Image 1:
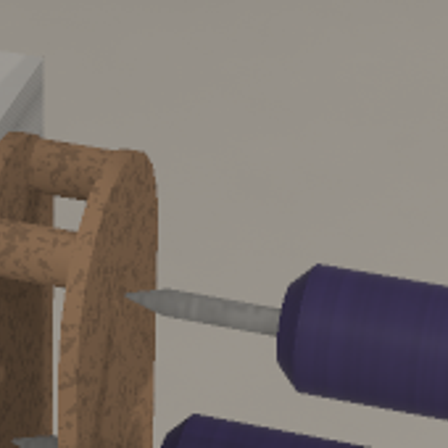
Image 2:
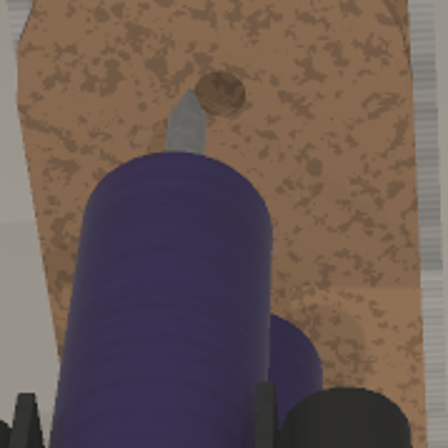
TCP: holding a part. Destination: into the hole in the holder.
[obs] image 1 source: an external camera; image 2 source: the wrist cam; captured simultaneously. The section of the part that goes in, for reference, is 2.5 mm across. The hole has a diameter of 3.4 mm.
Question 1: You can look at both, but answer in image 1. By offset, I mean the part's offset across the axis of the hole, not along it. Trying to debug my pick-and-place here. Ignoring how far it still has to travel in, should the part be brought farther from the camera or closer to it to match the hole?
Farther

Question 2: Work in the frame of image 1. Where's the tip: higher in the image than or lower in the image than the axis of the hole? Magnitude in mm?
0.2 mm lower

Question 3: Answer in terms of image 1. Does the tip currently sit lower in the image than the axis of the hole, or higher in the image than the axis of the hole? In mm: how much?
0.2 mm lower
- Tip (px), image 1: (125, 295)
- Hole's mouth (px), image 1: (120, 291)
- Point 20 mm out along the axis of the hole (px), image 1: (339, 330)
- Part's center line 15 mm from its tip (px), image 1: (290, 324)
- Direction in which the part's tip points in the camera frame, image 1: [-0.94, -0.12, 0.32]
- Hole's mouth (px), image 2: (220, 93)
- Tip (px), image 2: (190, 91)
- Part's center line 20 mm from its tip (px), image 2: (174, 265)
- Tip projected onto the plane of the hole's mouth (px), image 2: (190, 83)
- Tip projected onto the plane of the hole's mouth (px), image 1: (114, 293)
